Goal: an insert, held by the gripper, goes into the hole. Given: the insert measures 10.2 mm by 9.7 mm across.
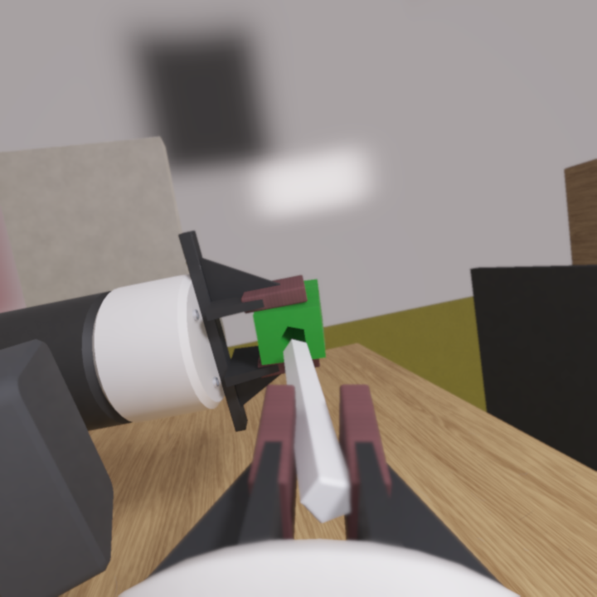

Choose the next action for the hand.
Swing the insert's tail end 6° to the left and 6° away from the viewer, pivoting on its leading end. Turn it 6° anticlockwise, as seen from its tail end. Shift the insert 1.5 mm to the left and 1.8 mm toward the viewer. Then push it straight in.
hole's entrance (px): [293, 338]
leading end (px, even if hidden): [296, 350]
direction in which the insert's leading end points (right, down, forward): [-0.08, -0.20, 0.98]
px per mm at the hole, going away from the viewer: 2.1
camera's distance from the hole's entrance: 15.6 cm
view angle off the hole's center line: 24°
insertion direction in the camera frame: [0.04, -0.29, 0.96]
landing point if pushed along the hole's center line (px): [296, 342]
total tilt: 9°
